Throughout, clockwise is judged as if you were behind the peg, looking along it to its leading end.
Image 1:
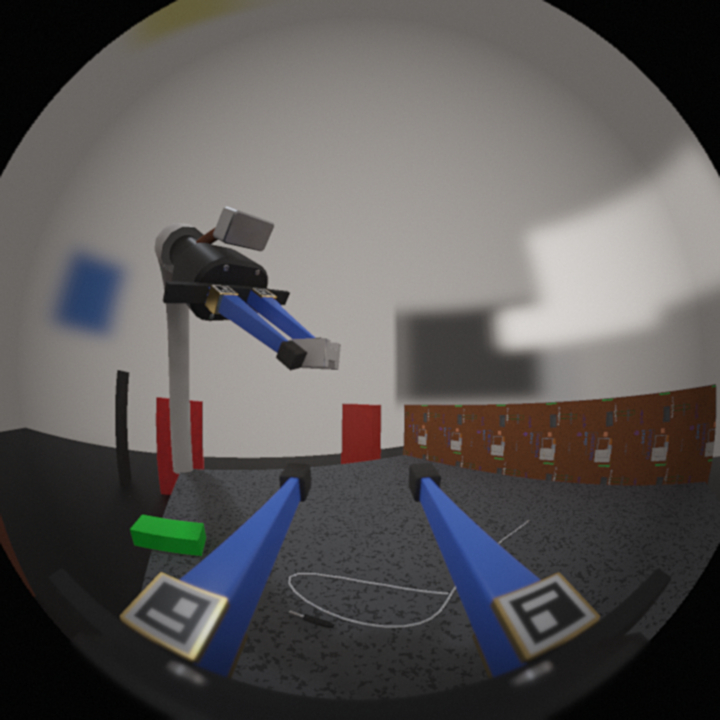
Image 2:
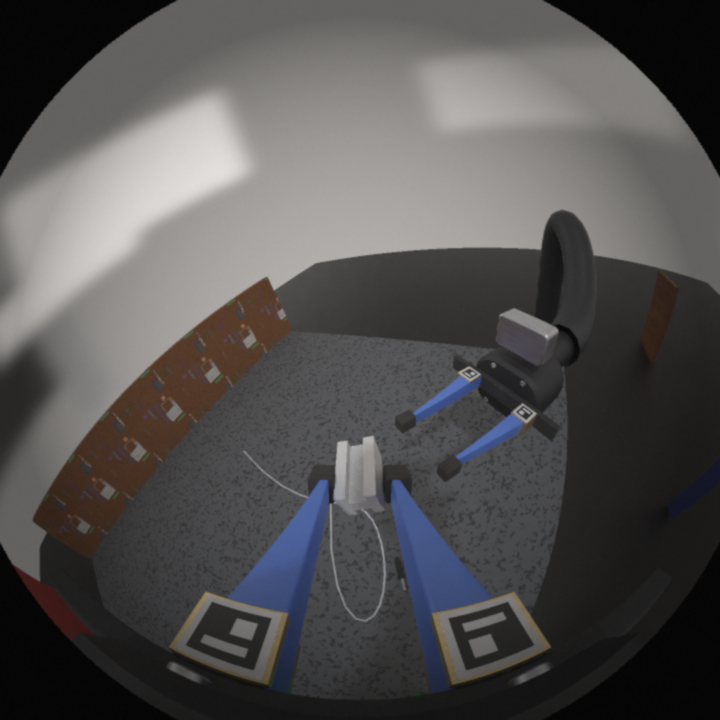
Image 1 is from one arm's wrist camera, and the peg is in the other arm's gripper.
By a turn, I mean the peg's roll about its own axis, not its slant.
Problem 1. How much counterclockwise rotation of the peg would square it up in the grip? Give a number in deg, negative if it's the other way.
-16
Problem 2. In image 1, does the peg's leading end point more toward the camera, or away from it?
toward
